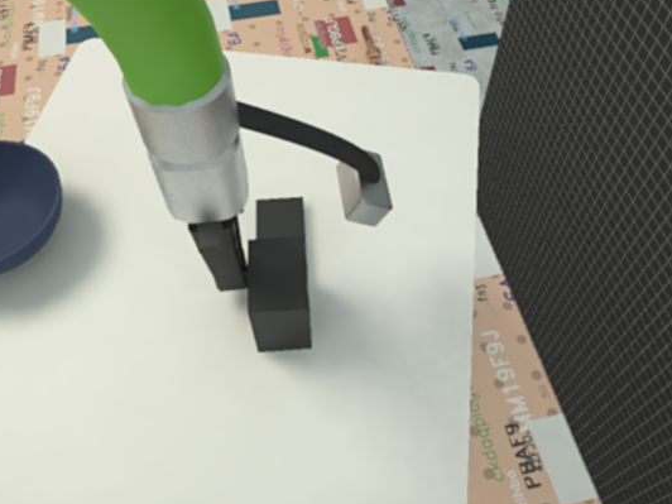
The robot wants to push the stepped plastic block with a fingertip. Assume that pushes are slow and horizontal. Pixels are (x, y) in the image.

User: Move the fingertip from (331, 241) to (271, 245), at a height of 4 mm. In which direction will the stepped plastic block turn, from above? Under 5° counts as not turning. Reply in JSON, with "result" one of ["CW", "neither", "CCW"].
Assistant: {"result": "CCW"}
